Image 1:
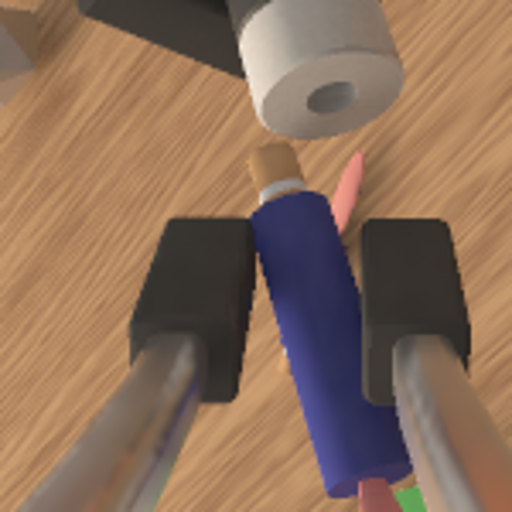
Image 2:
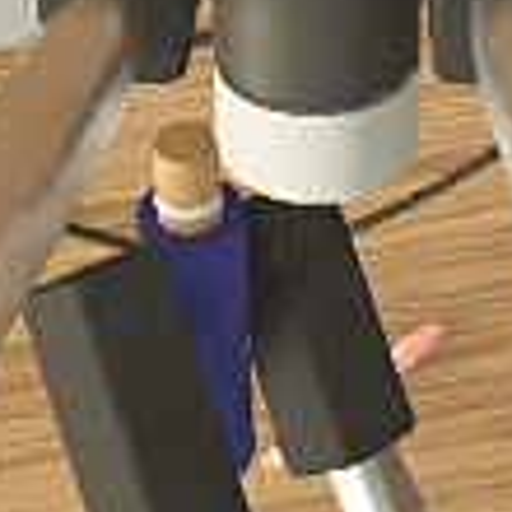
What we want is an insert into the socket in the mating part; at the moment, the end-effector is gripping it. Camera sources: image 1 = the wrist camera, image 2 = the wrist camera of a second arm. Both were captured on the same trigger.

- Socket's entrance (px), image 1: (332, 98)
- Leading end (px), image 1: (270, 154)
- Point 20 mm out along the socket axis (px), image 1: (387, 277)
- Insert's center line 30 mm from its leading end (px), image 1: (356, 430)
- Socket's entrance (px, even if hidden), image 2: (318, 139)
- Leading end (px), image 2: (185, 141)
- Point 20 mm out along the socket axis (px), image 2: (320, 335)
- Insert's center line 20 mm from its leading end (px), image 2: (198, 328)
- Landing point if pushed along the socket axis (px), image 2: (185, 138)
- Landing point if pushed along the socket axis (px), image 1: (270, 152)
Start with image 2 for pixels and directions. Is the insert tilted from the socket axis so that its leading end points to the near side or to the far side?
Near side
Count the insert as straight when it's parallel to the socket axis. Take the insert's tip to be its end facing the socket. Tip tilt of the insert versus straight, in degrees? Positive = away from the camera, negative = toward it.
-3°
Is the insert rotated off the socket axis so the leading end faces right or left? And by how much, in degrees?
0 deg
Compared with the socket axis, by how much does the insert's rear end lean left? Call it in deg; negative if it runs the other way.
0
